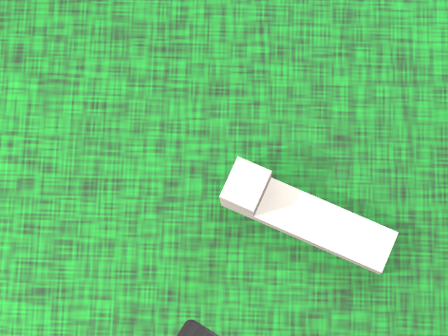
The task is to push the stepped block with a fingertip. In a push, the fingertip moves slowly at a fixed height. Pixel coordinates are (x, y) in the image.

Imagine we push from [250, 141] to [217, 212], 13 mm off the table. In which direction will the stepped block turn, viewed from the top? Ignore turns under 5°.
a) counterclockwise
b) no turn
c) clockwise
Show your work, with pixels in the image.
In the image, it goes mostly down.
The center of mass is at [292, 210].
The push's line passes left of the center of mass.
Pushing down, left of the center of mass, turns it counterclockwise.
Answer: a
